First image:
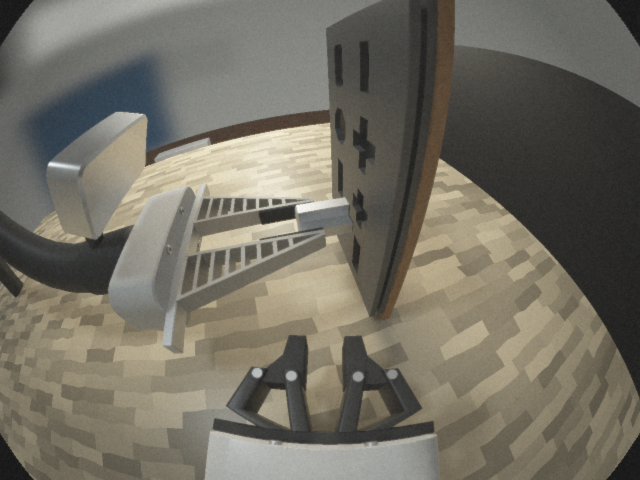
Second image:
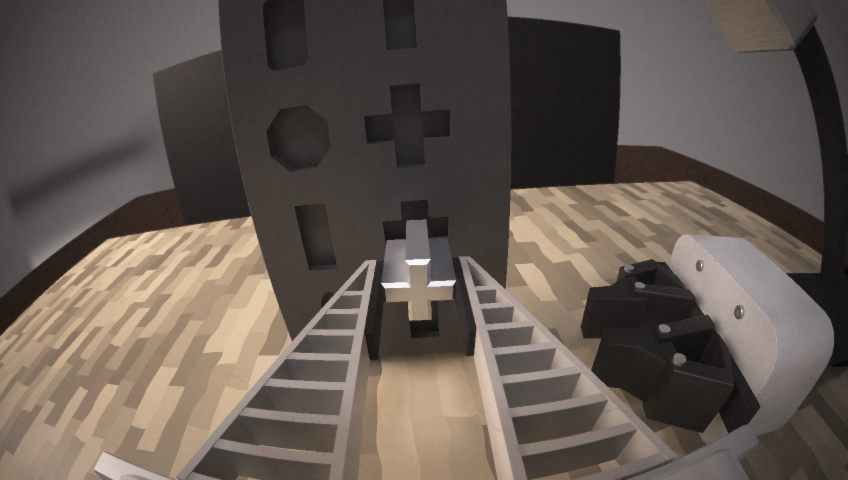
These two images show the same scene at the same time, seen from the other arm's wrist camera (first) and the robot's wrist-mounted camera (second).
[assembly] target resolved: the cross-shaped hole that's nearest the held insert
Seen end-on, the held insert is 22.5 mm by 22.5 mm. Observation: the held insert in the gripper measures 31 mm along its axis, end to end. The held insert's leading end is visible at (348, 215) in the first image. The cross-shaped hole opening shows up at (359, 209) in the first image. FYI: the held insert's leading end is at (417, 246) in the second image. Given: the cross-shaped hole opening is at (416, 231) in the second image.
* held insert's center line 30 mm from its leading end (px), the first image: (299, 223)
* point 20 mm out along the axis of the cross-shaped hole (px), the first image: (327, 214)
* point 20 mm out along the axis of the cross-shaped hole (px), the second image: (417, 255)
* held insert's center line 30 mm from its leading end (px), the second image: (419, 291)
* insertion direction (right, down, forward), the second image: [-0.03, -0.44, 0.90]
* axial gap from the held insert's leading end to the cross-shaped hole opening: 0.007 m
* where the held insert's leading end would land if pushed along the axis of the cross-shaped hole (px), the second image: (416, 237)
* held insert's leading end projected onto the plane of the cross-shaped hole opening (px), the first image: (359, 213)
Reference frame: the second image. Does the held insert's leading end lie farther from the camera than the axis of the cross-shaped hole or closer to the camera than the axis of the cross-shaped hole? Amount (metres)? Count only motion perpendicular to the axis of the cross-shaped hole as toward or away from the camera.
farther, 0.003 m
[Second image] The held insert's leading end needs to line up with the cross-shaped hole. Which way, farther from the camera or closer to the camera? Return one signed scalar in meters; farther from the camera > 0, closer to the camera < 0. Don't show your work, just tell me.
-0.003
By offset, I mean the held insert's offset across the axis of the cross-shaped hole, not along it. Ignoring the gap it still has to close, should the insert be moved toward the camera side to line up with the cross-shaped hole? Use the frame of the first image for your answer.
Yes
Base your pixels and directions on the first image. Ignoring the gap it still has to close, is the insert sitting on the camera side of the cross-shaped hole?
No
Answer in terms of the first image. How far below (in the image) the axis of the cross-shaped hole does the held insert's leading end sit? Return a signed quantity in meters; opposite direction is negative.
0.002
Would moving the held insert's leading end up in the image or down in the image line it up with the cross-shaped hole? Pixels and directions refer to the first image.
up
